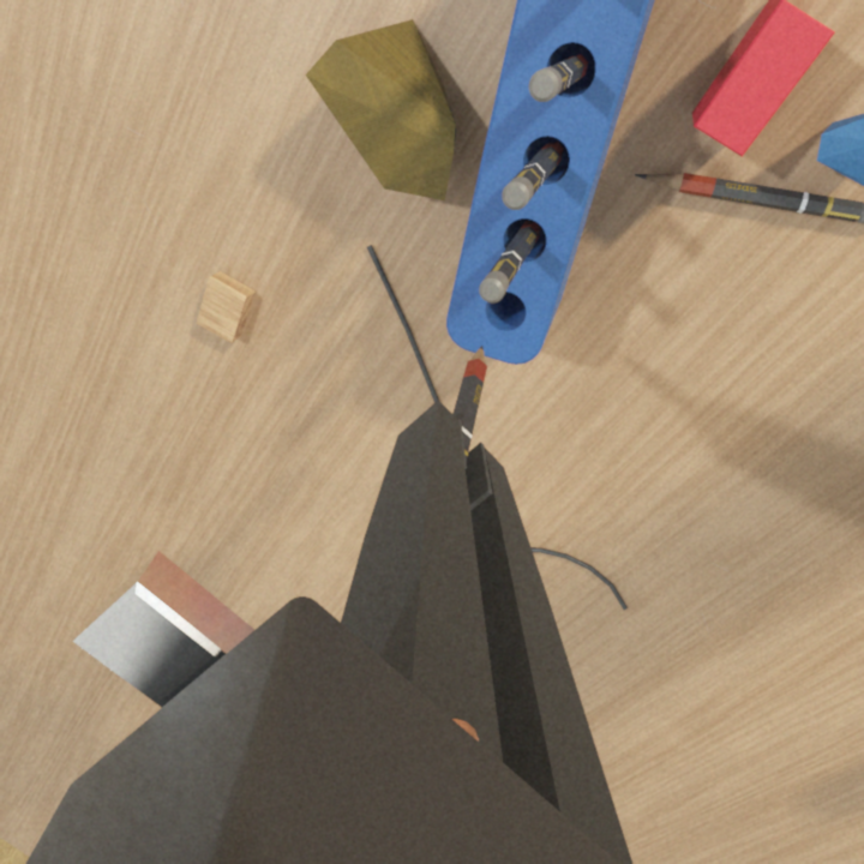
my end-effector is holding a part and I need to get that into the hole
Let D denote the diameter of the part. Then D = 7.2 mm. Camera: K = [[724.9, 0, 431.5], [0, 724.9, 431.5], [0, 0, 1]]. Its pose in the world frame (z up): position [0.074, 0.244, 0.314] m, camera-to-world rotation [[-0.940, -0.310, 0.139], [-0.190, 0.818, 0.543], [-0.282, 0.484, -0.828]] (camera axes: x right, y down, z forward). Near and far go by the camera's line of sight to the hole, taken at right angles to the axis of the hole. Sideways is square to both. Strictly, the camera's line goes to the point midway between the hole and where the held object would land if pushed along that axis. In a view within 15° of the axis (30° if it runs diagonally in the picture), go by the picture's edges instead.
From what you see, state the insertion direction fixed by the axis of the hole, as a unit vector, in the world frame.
[0.00, 0.00, -1.00]
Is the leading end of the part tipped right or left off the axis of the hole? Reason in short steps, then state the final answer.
Leading end at (481,346)
50 mm back along its center line: (463,419)
If it were straight, that would be at (439,418)
The difference has a component of 20.7 px right
At about 3.75 px/mm, that's 20.7 / 3.75 = 5.5 mm
Its tail end leans asin(5.5 / 50) = 6° that way, so its leading end points left
Final answer: Left
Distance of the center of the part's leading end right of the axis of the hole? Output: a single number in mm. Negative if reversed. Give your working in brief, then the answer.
Leading end at (481,346), hole at (505,311)
Gap along the axis ≈ 33.8 mm
Pushed straight in, it lands at (502,310)
Its miss has a component of 2.9 px left
Scale that way ≈ 2.75 px/mm
Offset = 2.9 / 2.75 = 1.1 mm
Final answer: -1.1
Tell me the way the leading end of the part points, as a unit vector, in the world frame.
[0.12, 0.04, -0.99]
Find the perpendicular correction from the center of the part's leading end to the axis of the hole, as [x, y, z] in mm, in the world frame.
[-1.1, 0.0, 0.0]
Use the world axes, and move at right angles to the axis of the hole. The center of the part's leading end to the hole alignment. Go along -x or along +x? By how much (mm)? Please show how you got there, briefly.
Move right ≈ 1.1 mm, along [-0.97, 0.24, 0.00]
Move farther from the camera ≈ -0.3 mm, along [0.24, 0.97, 0.00]
x: 1.1 × -0.97 + -0.3 × 0.24 = -1.1 mm
Final answer: -x, 1.1 mm
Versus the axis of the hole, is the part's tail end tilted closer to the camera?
Yes
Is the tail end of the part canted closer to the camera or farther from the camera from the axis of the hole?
Closer
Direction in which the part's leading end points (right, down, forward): [0.16, -0.49, 0.86]
